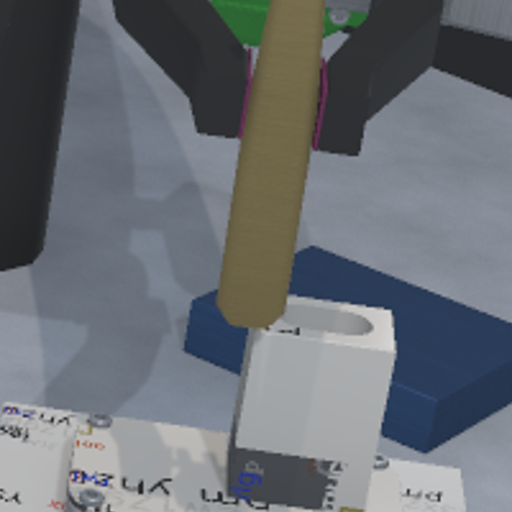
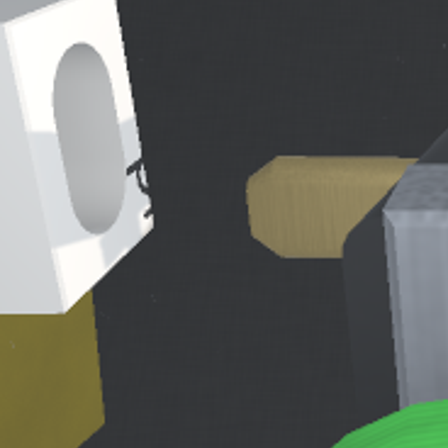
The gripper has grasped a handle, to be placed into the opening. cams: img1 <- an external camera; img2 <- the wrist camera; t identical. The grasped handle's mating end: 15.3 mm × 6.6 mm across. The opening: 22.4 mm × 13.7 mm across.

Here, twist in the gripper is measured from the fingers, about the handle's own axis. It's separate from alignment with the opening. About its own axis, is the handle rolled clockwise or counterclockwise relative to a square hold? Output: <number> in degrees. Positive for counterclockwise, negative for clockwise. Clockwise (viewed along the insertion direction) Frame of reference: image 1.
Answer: 0

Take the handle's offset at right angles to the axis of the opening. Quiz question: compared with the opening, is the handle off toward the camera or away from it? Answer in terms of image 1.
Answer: Toward it

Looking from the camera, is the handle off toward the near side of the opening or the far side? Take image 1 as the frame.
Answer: Near side

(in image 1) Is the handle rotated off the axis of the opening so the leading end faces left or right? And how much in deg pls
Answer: right, 1°
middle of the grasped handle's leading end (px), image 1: (247, 323)
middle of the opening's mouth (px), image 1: (325, 319)
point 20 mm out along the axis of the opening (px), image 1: (340, 240)
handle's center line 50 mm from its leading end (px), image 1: (281, 112)
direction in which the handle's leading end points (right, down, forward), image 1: [-0.11, 0.90, 0.42]
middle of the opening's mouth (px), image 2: (91, 139)
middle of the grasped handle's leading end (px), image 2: (253, 206)
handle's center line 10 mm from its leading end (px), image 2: (322, 207)
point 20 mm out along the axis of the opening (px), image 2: (267, 139)
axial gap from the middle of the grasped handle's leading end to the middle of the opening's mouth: 7.6 mm
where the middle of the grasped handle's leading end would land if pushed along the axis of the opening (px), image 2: (200, 207)
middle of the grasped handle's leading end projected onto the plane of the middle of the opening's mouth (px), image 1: (242, 355)

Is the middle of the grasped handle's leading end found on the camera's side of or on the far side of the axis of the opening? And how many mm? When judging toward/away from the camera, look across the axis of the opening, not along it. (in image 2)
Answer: far side, 31.3 mm

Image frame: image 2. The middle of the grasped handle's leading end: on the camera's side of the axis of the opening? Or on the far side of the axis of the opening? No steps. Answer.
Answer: far side

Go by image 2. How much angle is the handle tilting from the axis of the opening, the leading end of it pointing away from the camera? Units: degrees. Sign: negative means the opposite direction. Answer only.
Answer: 0
